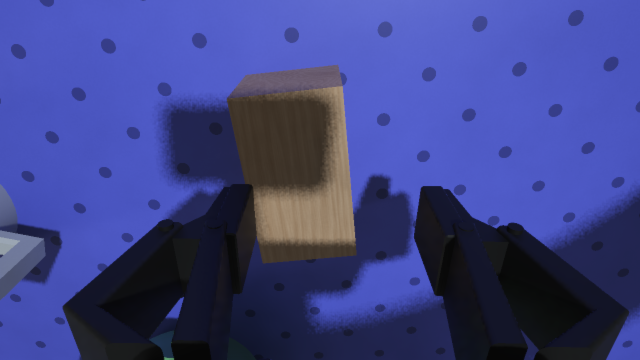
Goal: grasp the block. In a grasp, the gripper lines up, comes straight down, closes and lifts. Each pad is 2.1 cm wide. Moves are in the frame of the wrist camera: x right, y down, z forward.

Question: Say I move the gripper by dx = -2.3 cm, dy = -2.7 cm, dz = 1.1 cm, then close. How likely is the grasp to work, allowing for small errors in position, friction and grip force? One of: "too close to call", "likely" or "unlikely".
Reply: too close to call

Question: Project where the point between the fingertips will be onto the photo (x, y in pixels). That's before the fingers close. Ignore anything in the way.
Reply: [279, 144]

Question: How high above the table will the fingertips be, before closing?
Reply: 4.4 cm

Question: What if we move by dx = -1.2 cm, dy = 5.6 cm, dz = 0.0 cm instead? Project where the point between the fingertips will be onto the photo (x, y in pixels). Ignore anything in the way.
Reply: [304, 356]

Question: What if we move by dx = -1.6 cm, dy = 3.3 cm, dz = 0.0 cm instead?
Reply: [295, 296]

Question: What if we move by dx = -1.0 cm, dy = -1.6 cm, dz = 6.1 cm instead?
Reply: [312, 173]

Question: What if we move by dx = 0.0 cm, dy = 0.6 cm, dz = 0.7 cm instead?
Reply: [335, 226]

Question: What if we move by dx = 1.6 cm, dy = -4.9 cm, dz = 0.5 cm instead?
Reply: [375, 89]

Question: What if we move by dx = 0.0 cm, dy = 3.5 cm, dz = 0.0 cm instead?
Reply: [335, 301]

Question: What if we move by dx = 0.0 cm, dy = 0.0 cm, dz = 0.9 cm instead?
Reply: [335, 210]

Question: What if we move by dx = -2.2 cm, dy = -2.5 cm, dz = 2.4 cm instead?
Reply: [284, 151]
